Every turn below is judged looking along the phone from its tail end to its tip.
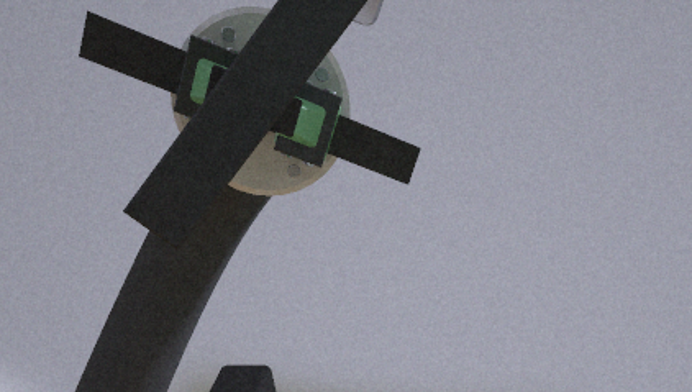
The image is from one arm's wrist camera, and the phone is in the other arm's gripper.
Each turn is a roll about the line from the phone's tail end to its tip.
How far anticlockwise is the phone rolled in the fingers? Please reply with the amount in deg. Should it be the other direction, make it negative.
+21
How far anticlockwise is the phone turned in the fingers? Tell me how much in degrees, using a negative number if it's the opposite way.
+21
